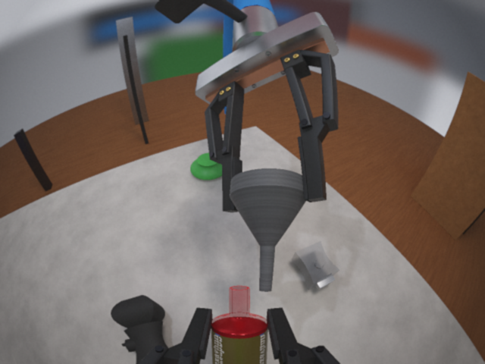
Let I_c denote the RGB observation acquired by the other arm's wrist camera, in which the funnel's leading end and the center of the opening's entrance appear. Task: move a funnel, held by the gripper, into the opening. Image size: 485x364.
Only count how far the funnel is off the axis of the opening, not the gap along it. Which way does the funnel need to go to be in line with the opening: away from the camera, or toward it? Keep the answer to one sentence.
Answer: It needs to go away from the camera.
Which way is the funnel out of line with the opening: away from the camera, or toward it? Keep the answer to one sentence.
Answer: It is out of line toward the camera.
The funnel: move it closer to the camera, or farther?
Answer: Farther
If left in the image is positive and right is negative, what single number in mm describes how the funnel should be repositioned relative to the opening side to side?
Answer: +16.6 mm
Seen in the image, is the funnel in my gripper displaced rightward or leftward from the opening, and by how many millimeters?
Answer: Rightward, 16.6 mm
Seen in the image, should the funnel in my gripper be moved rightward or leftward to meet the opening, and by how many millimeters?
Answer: Leftward, 16.6 mm
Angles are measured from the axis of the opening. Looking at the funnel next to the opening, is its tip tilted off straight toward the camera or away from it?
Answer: Its tip is tilted off toward the camera.
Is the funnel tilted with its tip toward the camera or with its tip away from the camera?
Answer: It's tilted 4° with its tip toward the camera.
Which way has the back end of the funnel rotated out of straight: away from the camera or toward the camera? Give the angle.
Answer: Away from the camera, 4°
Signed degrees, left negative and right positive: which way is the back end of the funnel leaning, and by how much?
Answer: +3°
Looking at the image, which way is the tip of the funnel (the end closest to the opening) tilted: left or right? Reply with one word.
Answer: left
